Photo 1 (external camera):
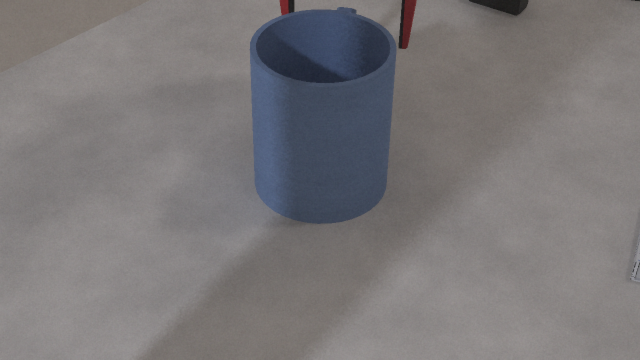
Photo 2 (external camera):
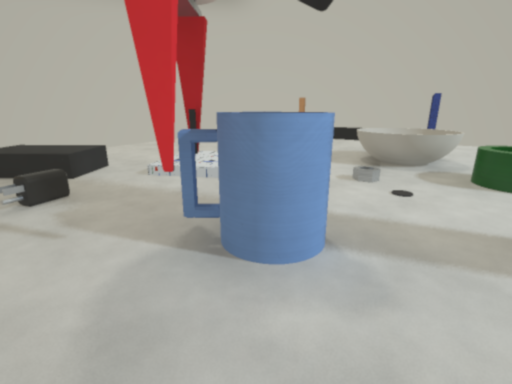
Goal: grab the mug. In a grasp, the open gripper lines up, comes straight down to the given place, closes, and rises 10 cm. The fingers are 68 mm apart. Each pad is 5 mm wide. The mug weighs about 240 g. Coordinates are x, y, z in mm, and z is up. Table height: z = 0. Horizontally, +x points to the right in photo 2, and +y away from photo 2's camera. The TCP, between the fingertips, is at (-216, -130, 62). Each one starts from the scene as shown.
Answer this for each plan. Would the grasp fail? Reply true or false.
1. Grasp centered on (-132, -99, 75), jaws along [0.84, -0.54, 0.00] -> true
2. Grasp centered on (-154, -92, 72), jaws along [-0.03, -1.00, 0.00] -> false
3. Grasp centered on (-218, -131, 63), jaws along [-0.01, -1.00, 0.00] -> false
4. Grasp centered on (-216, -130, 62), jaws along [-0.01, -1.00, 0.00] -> false
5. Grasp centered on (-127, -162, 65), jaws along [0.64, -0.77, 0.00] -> false
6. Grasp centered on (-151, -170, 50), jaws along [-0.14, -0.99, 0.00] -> false
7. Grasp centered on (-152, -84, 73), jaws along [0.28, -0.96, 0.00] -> false
